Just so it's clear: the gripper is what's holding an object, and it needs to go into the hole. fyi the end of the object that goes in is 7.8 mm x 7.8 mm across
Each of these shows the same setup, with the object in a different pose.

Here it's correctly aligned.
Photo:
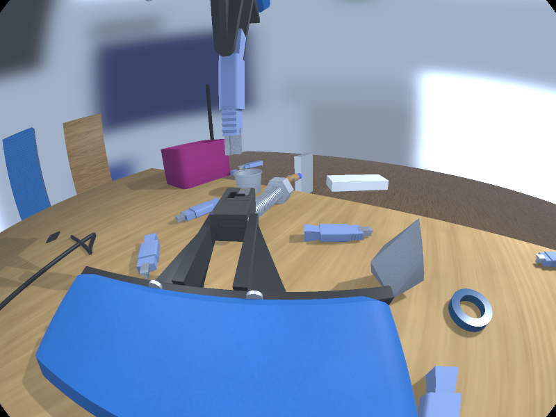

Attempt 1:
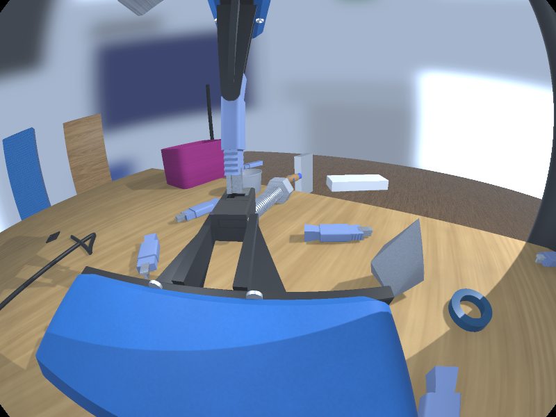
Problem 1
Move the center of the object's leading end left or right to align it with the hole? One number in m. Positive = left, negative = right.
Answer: -0.001

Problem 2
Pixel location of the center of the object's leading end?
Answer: [235, 192]

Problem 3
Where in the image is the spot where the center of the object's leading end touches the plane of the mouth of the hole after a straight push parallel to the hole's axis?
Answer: [235, 196]

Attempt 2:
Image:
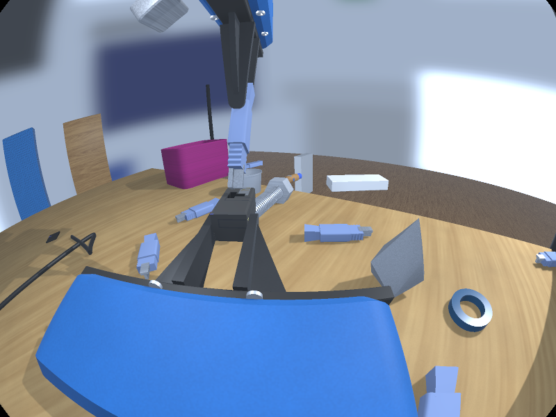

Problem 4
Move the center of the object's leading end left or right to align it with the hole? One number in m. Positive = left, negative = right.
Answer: 0.000

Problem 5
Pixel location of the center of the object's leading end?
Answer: [235, 188]

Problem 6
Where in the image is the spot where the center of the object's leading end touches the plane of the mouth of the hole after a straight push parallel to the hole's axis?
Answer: [236, 195]

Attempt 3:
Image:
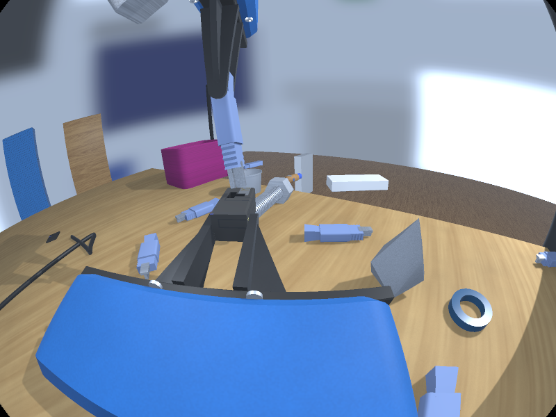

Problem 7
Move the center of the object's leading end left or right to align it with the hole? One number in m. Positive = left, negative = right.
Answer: 0.002

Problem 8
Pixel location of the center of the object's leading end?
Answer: [239, 186]

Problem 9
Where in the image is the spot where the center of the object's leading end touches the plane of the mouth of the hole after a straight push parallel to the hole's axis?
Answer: [239, 195]

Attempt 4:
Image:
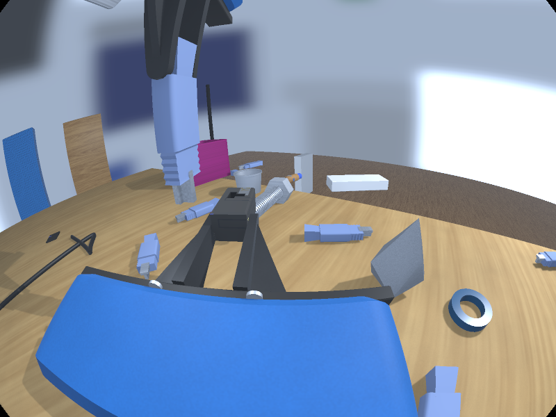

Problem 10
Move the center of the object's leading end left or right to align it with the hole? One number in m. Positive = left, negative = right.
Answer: -0.024

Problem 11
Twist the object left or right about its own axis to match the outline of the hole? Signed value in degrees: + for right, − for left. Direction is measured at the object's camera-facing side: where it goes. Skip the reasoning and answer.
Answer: 7

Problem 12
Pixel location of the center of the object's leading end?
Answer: [187, 201]

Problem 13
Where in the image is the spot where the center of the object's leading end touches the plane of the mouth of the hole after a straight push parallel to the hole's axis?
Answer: [191, 220]

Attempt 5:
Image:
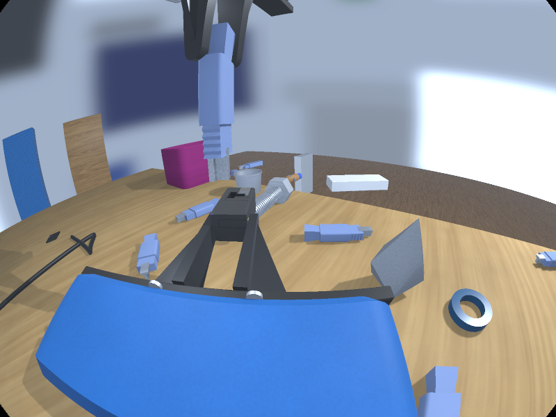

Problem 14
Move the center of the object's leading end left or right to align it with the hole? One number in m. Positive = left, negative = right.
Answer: -0.007

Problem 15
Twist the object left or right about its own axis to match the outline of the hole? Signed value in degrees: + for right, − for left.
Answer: 2

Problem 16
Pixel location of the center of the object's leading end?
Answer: [220, 179]

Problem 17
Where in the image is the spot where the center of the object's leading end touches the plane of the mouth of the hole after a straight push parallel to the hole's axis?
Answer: [224, 214]

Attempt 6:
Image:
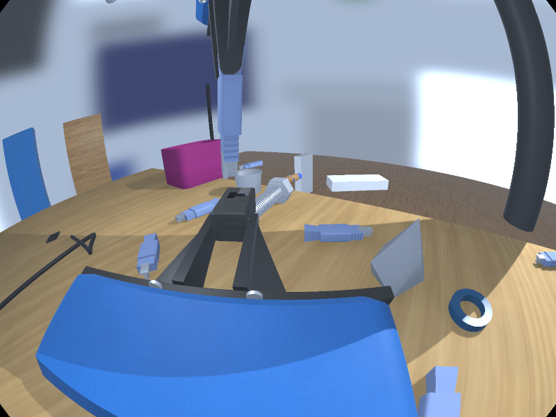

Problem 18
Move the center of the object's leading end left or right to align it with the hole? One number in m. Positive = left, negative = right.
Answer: -0.003

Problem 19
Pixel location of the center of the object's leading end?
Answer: [229, 175]

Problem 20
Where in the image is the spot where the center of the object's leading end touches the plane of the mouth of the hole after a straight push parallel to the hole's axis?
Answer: [231, 197]

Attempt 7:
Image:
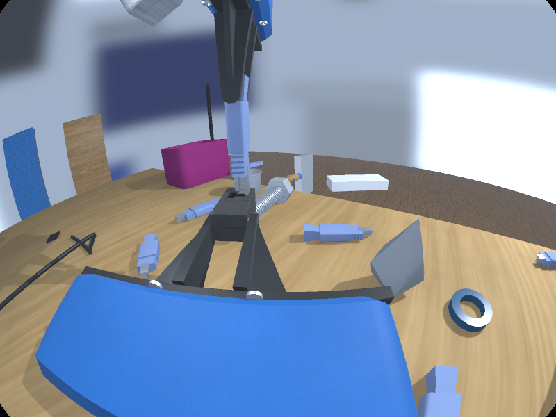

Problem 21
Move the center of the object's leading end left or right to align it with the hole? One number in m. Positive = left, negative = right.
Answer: 0.004

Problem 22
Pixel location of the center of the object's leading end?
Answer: [242, 188]

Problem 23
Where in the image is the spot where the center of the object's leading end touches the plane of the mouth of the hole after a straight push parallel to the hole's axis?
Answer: [242, 189]
